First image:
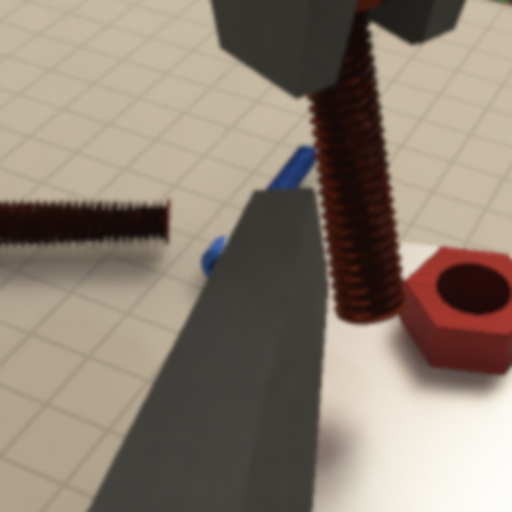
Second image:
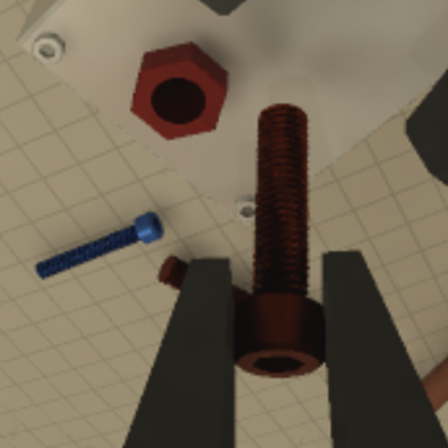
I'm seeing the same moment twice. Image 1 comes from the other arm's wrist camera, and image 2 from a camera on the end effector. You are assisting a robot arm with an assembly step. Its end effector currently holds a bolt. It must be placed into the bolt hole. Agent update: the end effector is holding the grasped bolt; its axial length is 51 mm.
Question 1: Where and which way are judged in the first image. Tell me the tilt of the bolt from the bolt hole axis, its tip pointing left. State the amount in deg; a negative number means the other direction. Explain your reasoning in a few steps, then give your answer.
Tip at (371, 310)
30 mm back along its center line: (342, 89)
If it were straight, that would be at (389, 117)
The difference has a component of 53.5 px left
At about 7.77 px/mm, that's 53.5 / 7.77 = 6.9 mm
Its back end leans asin(6.9 / 30) = 13° that way, so its tip points right
=> -13
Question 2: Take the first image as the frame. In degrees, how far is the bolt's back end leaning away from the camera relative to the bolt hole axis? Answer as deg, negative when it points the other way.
16
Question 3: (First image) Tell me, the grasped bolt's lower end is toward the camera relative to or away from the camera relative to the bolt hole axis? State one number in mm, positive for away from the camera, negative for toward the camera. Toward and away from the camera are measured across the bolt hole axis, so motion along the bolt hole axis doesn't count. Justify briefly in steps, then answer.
The first image: tip at (371, 310), bolt hole at (473, 288)
The second image: tip at (282, 117), bolt hole at (178, 101)
Let g be the gap along the axis, d the offset away from the first image's camera, and s the offset to the right in the first image
s ≈ -13.8 mm
In the first image it looks -4.7 mm out along the axis: 0.77 g + 0.64 d + 0.03 s = -4.7
In the second image it looks 20.6 mm across the axis (right is positive): -0.63 d - 0.77 s = 20.6
Solving: g = 7.6 mm, d = -15.8 mm
=> -15.8
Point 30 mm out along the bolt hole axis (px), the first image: (496, 111)
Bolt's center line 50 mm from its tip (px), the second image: (278, 358)
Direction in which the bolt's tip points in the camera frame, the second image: [0.07, -0.74, 0.67]
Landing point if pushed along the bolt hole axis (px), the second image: (281, 98)
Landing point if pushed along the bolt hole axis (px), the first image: (367, 353)
